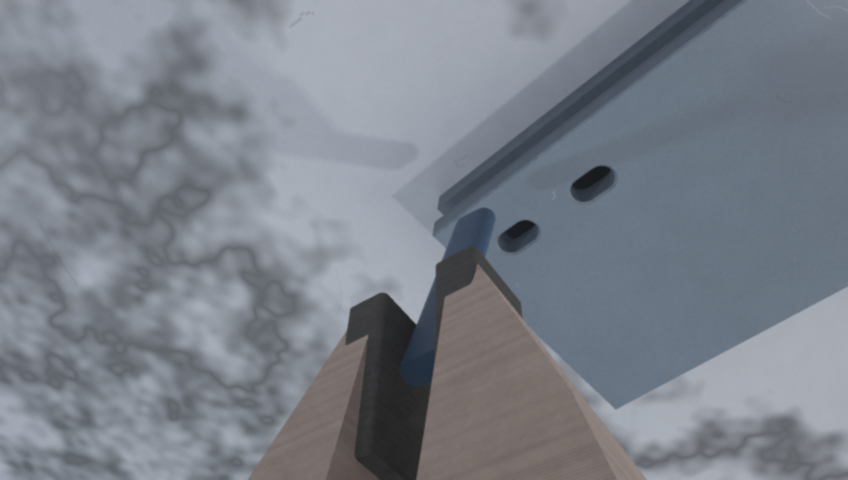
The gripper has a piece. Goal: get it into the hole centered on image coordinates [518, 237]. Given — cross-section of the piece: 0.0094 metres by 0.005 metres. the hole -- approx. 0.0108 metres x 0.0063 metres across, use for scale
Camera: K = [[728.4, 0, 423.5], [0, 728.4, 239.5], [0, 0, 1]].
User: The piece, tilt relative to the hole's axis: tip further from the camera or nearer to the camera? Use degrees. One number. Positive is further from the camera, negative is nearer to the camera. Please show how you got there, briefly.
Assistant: Tip at (475, 222)
50 mm back along its center line: (431, 355)
If it were straight, that would be at (460, 382)
The difference has a component of 23.4 px nearer to the camera
At about 4.72 px/mm, that's 23.4 / 4.72 = 5.0 mm
Its back end leans asin(5.0 / 50) = 6° that way, so its tip points further from the camera
Answer: 6
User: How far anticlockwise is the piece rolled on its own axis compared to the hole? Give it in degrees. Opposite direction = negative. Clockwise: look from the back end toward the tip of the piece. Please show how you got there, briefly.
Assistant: Across its tip, its midline runs from (469, 213) to (481, 231)
Matched to the hole, that would run from (468, 214) to (483, 230)
So it's rolled about 10° clockwise
Answer: -10
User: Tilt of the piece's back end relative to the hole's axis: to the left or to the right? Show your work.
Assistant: Tip at (475, 222)
50 mm back along its center line: (431, 355)
If it were straight, that would be at (460, 382)
The difference has a component of 30.0 px to the left
At about 6.28 px/mm, that's 30.0 / 6.28 = 4.8 mm
Its back end leans asin(4.8 / 50) = 6° that way, so its tip points to the right
Answer: left
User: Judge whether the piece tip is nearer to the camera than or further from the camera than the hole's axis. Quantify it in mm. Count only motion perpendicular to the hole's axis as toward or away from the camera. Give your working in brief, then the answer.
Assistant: Tip at (475, 222), hole at (518, 237)
Gap along the axis ≈ 11.6 mm
Pushed straight in, it lands at (477, 196)
Its miss has a component of 39.4 px nearer to the camera
Scale that way ≈ 3.68 px/mm
Offset = 39.4 / 3.68 = 10.7 mm
Answer: 10.7 mm nearer
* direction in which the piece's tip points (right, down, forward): [0.20, -0.44, 0.87]
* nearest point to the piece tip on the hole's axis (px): (518, 265)
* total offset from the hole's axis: 14.5 mm
